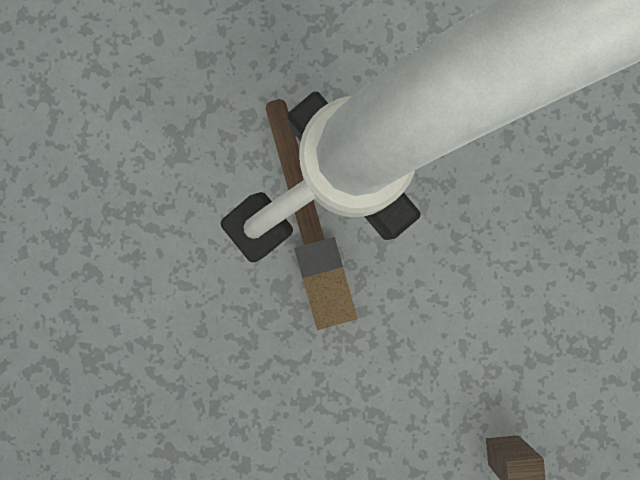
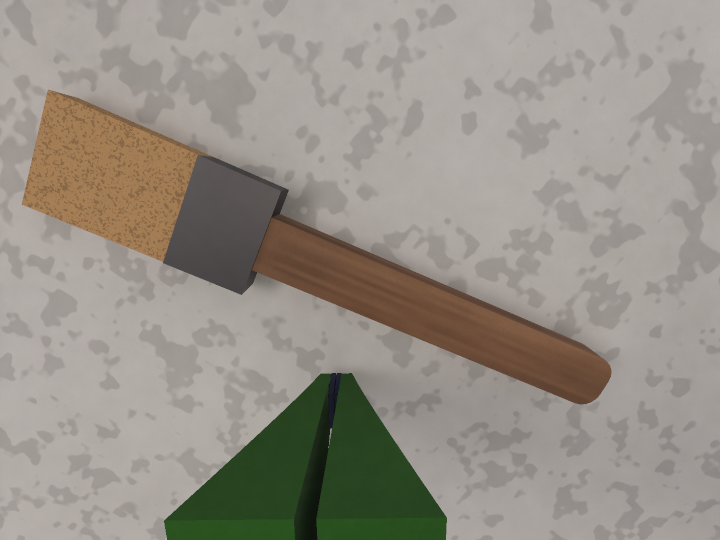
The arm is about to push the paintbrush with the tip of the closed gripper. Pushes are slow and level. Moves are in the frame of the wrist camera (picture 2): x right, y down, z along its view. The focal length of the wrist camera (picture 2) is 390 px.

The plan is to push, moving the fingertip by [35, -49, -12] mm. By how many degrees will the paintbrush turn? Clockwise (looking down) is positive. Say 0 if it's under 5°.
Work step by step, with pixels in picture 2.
The push goes from [337, 388] to [439, 251].
In picture 2, it goes mostly up.
The center of mass is at [297, 254].
The push's line passes right of the center of mass.
Pushing up, right of the center of mass, turns it counterclockwise.
Answer: -22
